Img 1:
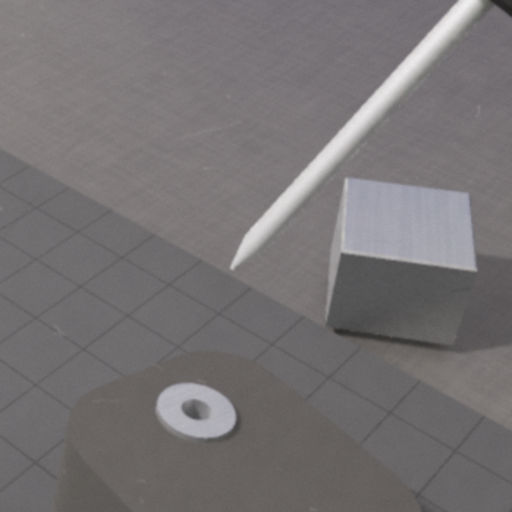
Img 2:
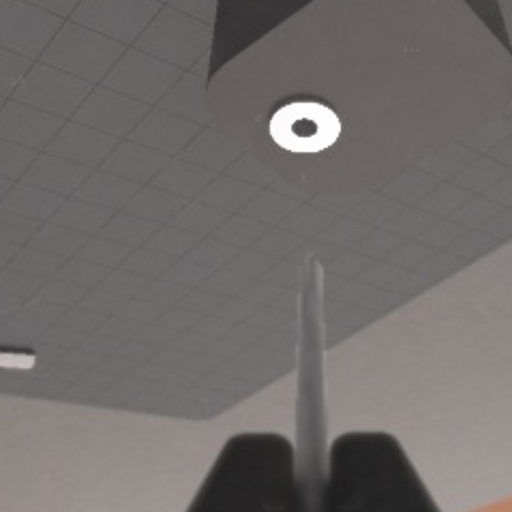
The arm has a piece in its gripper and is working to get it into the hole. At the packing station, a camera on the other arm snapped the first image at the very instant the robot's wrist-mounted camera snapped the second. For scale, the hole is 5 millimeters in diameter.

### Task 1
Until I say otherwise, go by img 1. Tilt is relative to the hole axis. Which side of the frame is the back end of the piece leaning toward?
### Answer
Right
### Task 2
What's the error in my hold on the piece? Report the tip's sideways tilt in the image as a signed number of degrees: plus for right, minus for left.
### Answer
-24.9°
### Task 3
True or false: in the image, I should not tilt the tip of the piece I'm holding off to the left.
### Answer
True
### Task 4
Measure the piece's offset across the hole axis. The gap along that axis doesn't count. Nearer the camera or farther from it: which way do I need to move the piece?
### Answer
Farther from it.
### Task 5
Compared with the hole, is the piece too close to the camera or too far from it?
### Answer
Too close
